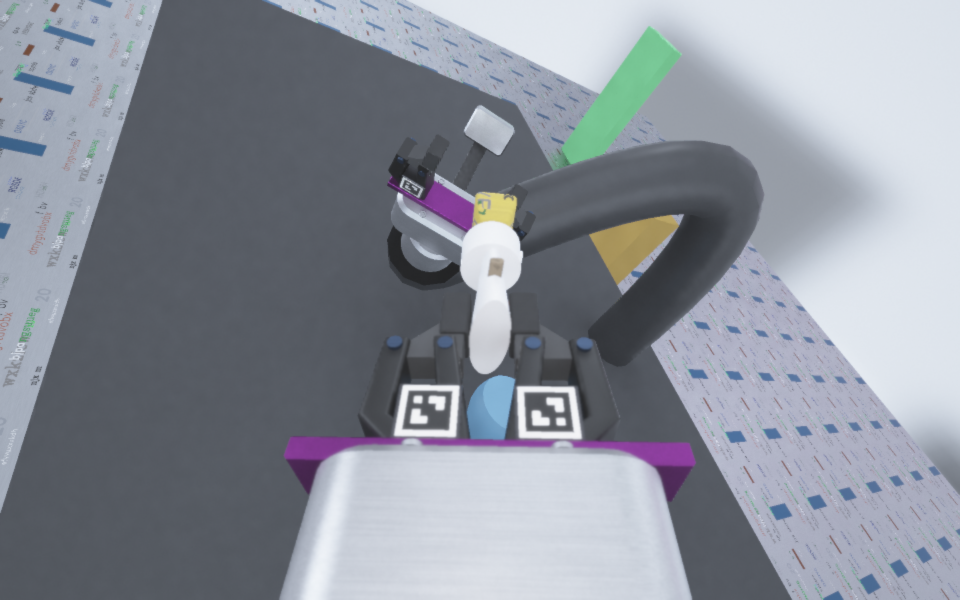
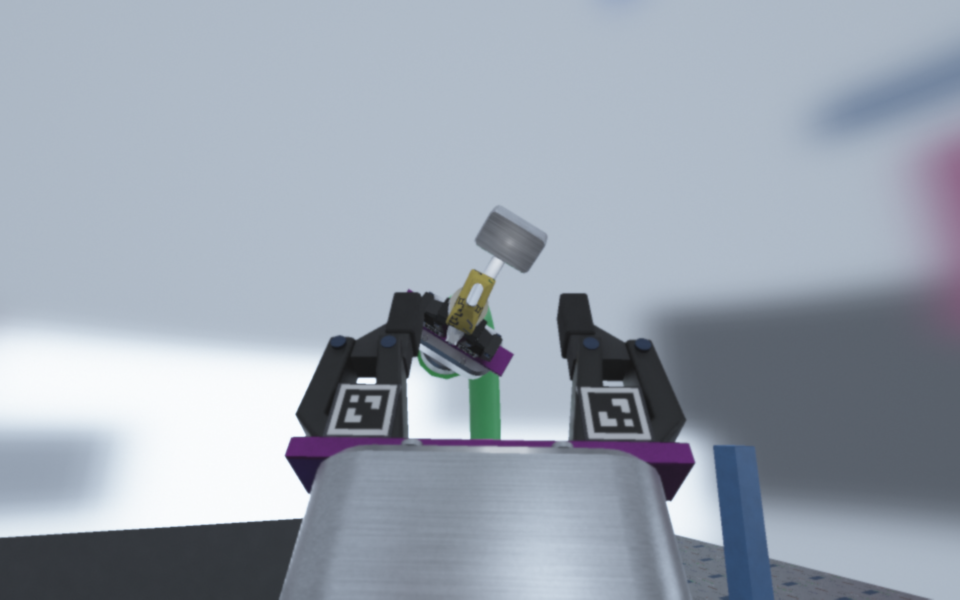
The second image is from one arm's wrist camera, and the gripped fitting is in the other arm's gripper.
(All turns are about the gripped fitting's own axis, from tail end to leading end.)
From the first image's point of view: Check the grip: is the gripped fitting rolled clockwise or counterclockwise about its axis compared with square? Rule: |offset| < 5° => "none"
clockwise
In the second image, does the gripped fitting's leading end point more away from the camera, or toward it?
toward
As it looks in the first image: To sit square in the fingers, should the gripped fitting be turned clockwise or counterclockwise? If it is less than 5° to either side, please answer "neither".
counterclockwise
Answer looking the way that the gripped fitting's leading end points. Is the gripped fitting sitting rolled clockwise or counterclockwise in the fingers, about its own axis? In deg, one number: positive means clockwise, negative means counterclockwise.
7
